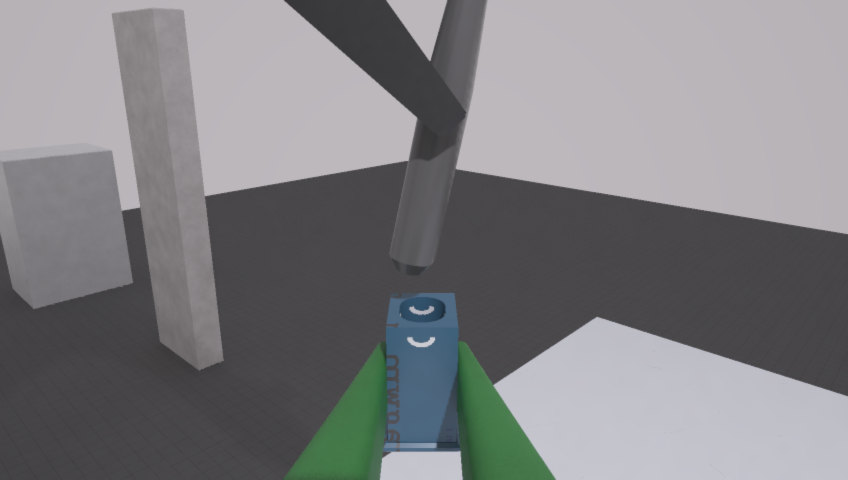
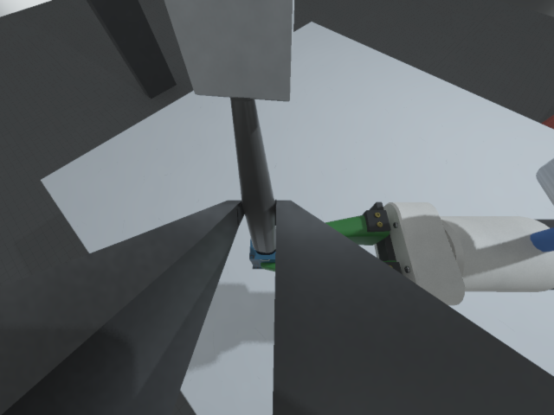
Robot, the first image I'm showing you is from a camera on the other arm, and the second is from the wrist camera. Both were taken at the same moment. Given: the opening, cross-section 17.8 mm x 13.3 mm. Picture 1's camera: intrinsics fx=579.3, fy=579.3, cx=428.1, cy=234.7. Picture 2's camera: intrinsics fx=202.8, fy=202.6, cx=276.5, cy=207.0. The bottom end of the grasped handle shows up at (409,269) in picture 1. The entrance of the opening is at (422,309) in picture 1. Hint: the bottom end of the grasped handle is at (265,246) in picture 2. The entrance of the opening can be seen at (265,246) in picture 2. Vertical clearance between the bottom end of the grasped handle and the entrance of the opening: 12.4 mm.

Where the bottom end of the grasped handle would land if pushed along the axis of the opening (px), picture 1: (410,309)
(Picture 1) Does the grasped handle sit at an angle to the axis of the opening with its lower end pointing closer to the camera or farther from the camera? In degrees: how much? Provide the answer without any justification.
Closer, 1°
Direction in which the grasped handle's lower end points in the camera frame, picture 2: [0.02, 0.61, 0.79]
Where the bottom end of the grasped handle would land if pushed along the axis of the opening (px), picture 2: (265,250)
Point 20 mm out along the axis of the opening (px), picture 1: (422,243)
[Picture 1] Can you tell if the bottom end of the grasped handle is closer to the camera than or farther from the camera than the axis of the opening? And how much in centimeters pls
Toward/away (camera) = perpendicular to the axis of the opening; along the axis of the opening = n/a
Closer, 0.03 cm
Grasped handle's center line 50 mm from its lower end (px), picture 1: (448,90)
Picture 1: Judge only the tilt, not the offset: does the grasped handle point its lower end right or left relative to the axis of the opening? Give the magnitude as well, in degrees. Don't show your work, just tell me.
Left, 12°
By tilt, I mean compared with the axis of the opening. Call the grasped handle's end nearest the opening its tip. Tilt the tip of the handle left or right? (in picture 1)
Right
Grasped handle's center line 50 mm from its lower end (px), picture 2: (258,202)
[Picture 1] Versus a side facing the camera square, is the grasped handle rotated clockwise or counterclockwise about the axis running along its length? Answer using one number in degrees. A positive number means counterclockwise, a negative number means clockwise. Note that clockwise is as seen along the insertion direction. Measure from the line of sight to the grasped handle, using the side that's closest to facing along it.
-9
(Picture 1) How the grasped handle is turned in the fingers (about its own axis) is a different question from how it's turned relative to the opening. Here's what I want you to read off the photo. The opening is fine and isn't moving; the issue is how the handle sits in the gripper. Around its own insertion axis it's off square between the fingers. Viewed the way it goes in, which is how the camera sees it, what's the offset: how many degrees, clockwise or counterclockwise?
11 degrees clockwise
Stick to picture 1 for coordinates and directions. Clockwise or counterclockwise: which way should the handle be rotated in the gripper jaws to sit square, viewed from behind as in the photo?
Counterclockwise
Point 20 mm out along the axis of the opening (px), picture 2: (264,238)
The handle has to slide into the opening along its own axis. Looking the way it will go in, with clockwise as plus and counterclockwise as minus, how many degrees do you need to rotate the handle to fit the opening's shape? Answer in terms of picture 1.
-11°
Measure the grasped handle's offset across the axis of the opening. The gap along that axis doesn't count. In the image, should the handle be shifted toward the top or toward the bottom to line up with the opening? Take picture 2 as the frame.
Toward the top
